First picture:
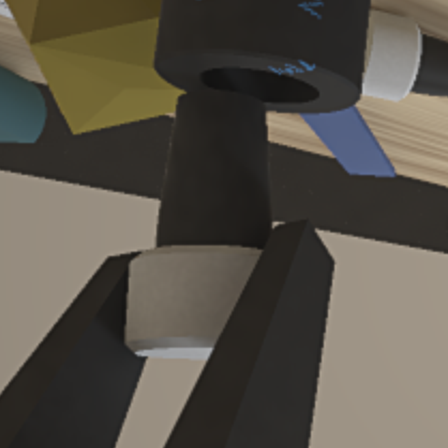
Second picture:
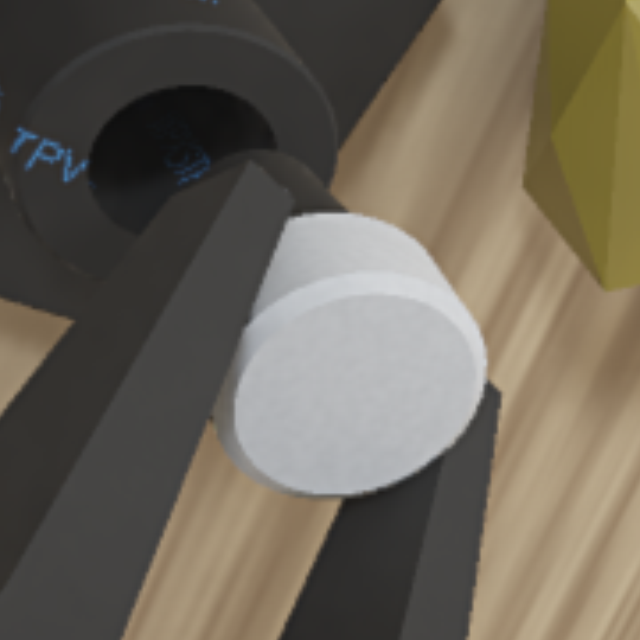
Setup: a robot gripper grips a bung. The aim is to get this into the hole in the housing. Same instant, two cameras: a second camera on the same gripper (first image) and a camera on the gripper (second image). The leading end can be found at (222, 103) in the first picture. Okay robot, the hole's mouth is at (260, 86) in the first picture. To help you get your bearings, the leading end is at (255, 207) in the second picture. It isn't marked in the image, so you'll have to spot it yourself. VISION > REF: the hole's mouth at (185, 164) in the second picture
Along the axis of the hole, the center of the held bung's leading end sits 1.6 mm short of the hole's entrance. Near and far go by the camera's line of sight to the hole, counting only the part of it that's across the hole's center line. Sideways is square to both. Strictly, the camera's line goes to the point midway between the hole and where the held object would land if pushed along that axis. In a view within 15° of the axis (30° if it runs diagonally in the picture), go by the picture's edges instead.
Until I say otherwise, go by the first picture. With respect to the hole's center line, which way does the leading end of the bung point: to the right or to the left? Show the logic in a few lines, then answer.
Leading end at (222, 103)
20 mm back along its center line: (213, 277)
If it were straight, that would be at (201, 278)
The difference has a component of 12.6 px to the right
At about 9.96 px/mm, that's 12.6 / 9.96 = 1.3 mm
Its back end leans asin(1.3 / 20) = 4° that way, so its leading end points to the left
=> Left

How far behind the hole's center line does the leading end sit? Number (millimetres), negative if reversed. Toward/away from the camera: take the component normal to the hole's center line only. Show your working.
The first picture: leading end at (222, 103), hole at (260, 86)
The second picture: leading end at (255, 207), hole at (185, 164)
Let g be the gap along the axis, d the offset away from the first picture's camera, and s the offset to the right in the first picture
s ≈ -3.7 mm
In the first picture it looks 2.6 mm out along the axis: 0.96 g + 0.28 d = 2.6
In the second picture it looks 2.5 mm across the axis (right is positive): 0.95 d + 0.31 s = 2.5
Solving: g = 1.6 mm, d = 3.8 mm
=> 3.8

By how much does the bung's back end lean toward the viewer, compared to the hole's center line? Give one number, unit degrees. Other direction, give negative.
3
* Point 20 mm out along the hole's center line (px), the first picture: (239, 263)
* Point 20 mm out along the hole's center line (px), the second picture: (271, 302)
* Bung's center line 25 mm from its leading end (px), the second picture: (345, 370)
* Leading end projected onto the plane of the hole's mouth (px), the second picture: (249, 197)
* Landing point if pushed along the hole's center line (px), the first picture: (224, 90)

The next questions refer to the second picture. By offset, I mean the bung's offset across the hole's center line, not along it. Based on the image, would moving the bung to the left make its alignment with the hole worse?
No

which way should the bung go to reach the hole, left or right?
left

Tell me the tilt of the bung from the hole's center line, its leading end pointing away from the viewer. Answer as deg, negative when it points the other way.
5

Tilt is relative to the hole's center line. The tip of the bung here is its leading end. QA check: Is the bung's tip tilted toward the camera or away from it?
The tip is tilted 5° away from the camera.
